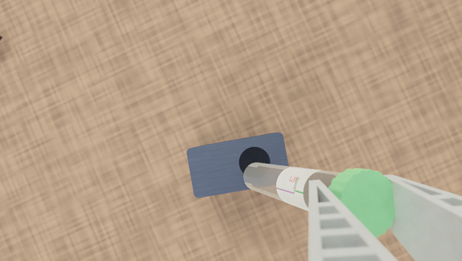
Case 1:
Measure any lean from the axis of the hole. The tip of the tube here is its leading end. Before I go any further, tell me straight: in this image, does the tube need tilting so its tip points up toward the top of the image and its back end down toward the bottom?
Yes
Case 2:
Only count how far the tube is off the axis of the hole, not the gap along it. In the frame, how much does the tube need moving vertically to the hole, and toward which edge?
7.6 mm, toward the top edge
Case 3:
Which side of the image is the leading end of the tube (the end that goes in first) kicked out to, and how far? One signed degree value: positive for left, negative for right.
19°
